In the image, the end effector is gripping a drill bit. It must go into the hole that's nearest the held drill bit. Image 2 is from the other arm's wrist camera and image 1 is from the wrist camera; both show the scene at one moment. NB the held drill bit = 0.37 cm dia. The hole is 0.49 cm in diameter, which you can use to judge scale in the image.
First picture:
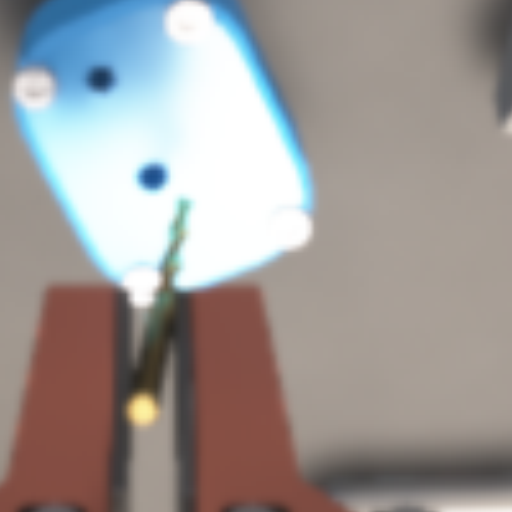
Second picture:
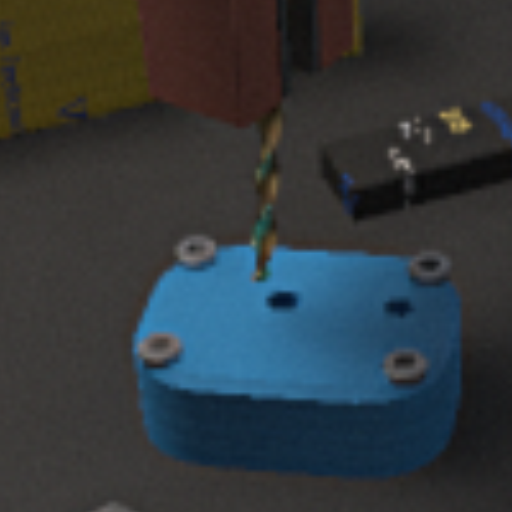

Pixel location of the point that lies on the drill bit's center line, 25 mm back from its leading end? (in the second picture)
(269, 125)
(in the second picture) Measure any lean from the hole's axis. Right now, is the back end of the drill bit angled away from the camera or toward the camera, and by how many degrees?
Away from the camera, 4 degrees
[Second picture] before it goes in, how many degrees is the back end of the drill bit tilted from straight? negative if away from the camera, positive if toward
-4°
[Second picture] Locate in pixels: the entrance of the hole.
(284, 299)
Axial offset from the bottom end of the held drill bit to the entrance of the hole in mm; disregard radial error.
7.0 mm
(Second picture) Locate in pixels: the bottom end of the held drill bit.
(261, 277)
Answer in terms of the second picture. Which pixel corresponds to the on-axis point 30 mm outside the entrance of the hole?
(271, 128)
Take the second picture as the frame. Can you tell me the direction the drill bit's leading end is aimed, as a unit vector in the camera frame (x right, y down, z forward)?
[-0.11, 0.83, 0.54]
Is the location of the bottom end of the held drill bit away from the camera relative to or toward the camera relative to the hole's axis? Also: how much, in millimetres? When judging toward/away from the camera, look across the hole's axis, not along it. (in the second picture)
toward, 3.6 mm
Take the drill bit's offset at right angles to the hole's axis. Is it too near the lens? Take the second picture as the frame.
Yes
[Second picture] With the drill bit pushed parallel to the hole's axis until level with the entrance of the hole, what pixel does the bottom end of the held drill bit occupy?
(264, 316)
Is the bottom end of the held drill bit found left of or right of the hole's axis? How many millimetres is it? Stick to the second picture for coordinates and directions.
left, 3.0 mm
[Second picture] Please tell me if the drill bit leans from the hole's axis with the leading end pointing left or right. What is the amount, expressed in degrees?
left, 6°
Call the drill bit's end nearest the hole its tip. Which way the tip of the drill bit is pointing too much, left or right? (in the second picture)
It points too much to the left.
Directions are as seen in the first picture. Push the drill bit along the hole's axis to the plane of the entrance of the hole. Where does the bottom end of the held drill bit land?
(185, 178)
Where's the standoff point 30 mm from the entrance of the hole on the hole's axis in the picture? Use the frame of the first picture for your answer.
(155, 286)
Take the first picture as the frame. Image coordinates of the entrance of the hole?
(152, 177)
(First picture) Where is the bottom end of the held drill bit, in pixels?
(186, 201)
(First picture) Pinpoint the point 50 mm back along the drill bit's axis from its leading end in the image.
(145, 394)
